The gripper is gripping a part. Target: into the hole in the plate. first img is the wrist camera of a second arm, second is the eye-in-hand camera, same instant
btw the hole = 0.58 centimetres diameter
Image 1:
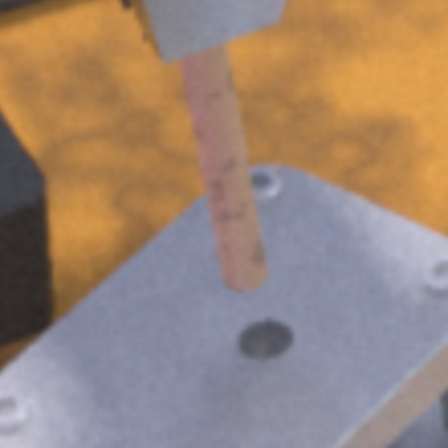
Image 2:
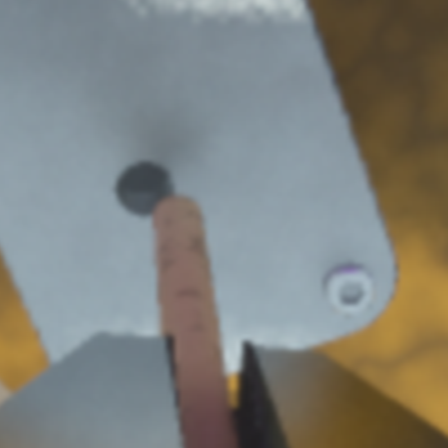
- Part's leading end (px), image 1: [245, 278]
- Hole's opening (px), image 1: [265, 340]
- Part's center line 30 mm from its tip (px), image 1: [204, 56]
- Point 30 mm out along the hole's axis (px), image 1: [223, 117]
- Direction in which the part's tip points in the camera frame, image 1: [0.09, 0.64, 0.76]
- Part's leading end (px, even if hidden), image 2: [177, 216]
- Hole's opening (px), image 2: [144, 189]
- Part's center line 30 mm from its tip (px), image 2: [193, 369]
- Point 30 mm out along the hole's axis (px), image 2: [165, 330]
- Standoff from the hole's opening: 6.5 mm
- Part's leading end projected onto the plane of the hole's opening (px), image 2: [172, 191]
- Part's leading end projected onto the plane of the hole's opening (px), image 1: [254, 324]
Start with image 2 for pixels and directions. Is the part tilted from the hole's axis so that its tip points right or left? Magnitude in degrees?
Right, 2 degrees
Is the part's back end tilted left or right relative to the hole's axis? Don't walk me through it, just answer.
Left
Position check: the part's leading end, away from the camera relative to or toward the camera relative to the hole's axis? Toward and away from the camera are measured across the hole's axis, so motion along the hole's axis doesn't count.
Away
